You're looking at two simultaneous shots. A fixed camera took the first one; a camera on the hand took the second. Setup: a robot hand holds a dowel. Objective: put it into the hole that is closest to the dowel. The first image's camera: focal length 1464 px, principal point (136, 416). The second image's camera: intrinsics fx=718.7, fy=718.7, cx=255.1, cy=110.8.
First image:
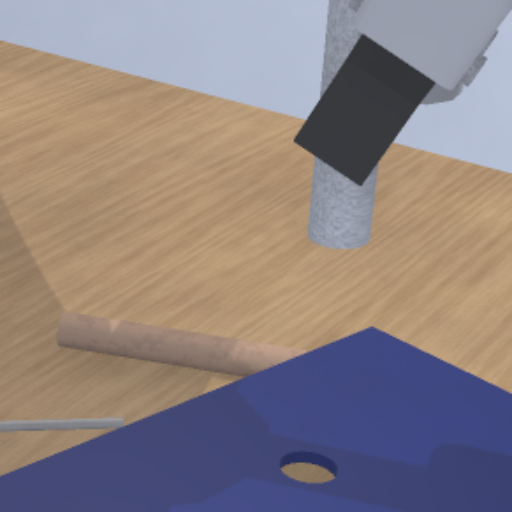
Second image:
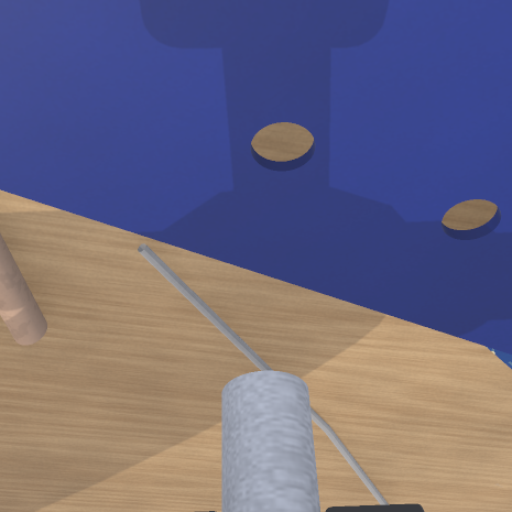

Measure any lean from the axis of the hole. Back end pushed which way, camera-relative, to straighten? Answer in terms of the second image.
Toward the camera.

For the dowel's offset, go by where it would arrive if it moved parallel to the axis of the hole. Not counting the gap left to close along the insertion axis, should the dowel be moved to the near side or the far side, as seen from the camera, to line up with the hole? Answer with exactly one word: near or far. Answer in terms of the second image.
near

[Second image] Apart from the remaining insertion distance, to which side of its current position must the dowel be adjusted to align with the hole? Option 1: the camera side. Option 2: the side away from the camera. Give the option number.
1

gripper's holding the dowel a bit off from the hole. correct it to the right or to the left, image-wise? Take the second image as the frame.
to the right

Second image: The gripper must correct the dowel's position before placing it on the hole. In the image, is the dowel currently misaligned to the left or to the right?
To the left

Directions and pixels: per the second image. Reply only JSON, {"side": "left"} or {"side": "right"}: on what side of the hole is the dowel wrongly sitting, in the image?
{"side": "left"}
